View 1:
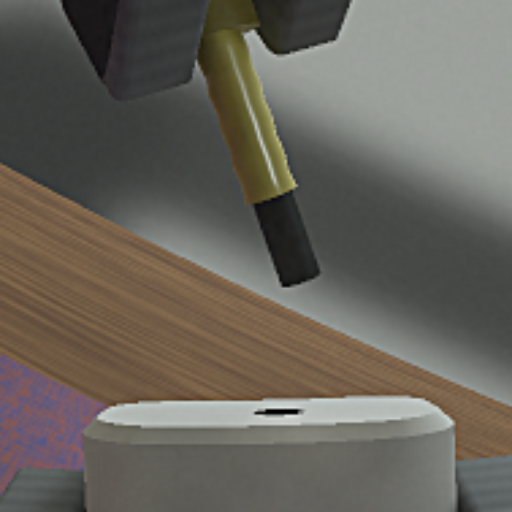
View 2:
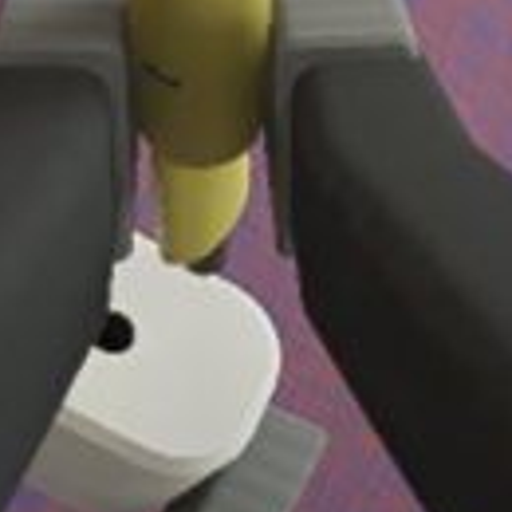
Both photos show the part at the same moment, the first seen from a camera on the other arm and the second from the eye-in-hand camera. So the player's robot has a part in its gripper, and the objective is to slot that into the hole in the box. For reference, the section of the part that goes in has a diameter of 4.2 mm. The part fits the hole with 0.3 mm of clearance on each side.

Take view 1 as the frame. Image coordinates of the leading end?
[301, 280]
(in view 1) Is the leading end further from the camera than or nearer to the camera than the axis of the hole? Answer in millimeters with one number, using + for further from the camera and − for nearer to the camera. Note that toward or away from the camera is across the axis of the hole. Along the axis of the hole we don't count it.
5.0
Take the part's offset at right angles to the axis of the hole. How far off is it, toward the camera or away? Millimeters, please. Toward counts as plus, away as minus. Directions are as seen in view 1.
-5.0 mm
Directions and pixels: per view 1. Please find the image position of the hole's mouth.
[279, 412]
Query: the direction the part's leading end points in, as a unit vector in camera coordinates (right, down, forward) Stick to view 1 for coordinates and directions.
[0.33, 0.94, -0.06]
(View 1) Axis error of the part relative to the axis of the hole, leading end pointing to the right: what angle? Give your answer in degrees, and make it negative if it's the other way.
17.7
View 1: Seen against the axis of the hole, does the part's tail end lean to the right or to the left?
Left
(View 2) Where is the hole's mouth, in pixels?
[111, 331]
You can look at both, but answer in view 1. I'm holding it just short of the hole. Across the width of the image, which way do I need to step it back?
To the left.
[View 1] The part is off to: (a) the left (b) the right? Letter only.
b
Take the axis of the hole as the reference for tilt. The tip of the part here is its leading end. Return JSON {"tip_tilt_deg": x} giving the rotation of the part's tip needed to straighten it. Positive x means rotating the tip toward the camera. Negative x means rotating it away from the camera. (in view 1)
{"tip_tilt_deg": 9.6}
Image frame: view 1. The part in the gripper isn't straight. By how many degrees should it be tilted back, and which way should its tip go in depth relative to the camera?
9.6°, tip toward the camera
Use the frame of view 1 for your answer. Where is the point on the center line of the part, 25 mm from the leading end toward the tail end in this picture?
[220, 45]
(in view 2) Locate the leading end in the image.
[204, 256]
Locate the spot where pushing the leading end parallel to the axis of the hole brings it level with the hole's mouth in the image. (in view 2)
[158, 306]
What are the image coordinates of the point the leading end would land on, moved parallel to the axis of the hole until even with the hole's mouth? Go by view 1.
[305, 405]
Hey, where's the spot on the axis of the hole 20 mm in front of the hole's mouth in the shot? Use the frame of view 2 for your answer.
[182, 251]
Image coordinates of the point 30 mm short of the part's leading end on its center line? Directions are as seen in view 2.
[200, 85]
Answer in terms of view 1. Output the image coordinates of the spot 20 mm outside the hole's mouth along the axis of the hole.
[273, 204]
